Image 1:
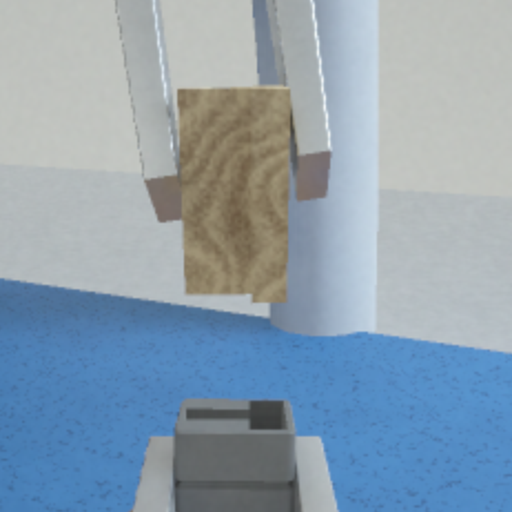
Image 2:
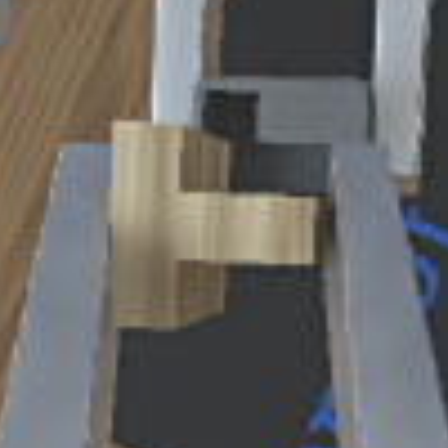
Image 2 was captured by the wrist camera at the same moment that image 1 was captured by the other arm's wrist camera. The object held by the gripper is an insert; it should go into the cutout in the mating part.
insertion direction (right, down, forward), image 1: [0.00, 0.94, 0.35]
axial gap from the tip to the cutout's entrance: 23.7 mm
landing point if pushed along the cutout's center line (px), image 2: (278, 209)
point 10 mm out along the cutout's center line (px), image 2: (268, 175)
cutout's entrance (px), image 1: (235, 414)
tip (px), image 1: (235, 290)
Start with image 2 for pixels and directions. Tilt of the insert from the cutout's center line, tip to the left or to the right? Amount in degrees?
left, 1°
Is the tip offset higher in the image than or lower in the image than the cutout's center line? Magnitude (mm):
lower, 5.1 mm
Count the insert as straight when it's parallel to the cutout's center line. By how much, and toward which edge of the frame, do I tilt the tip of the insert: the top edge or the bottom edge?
6° toward the top edge
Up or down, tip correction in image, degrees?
Up 6°
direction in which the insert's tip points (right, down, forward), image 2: [0.13, 0.00, 0.99]
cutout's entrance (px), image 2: (278, 169)
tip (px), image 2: (254, 227)
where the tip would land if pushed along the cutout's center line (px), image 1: (234, 407)
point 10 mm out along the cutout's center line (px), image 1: (235, 365)
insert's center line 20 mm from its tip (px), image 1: (234, 182)
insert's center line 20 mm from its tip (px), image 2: (232, 227)
